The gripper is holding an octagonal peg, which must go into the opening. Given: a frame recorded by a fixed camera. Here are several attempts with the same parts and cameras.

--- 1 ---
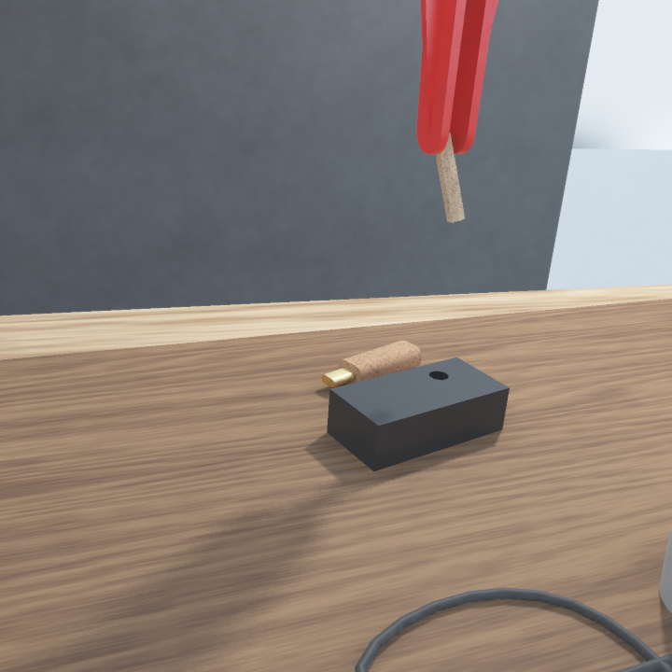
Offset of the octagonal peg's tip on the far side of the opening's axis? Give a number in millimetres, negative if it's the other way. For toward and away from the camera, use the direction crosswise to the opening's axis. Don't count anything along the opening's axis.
+10.5

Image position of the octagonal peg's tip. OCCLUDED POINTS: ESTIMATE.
[455, 219]

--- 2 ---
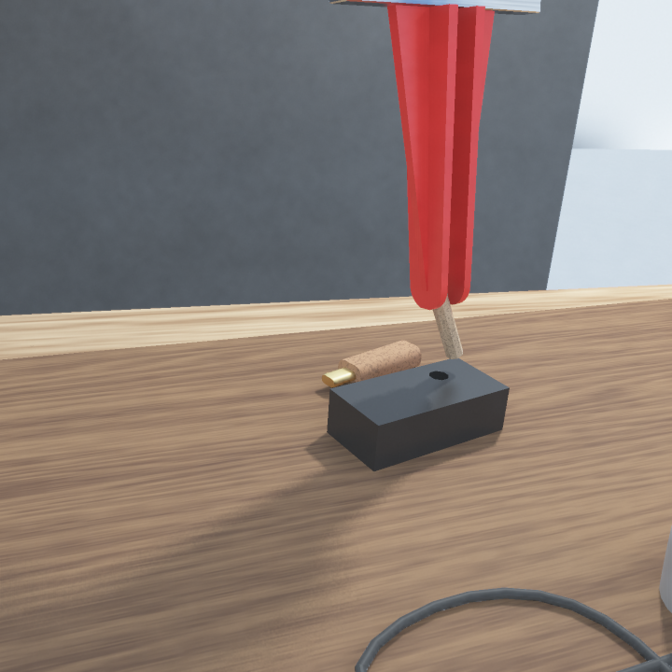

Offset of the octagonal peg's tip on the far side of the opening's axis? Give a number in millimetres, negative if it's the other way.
+8.1

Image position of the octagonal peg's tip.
[454, 353]

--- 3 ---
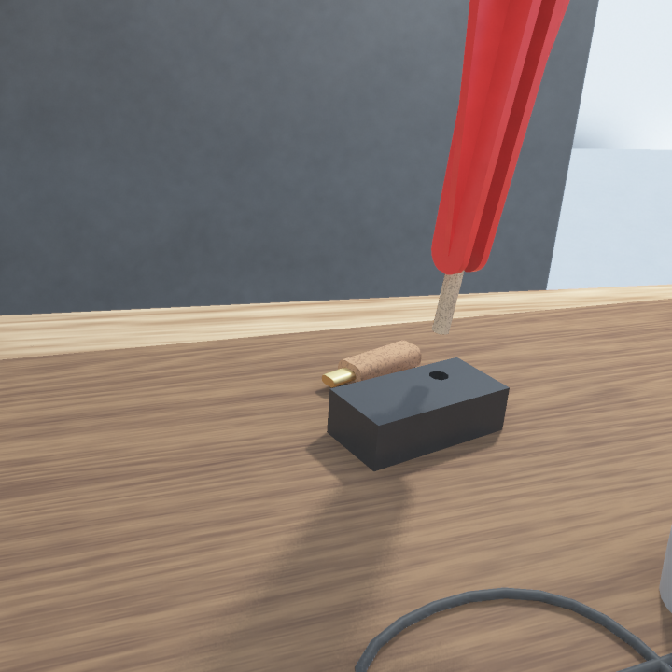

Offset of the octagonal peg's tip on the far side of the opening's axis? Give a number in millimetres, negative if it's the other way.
-0.6

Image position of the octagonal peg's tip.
[440, 330]

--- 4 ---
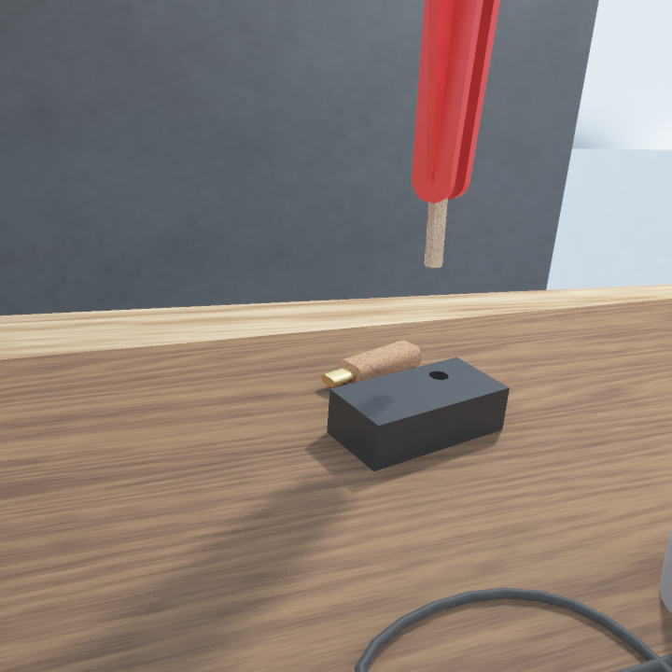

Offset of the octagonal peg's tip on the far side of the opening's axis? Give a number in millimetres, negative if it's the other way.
+7.1

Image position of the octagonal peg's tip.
[433, 265]
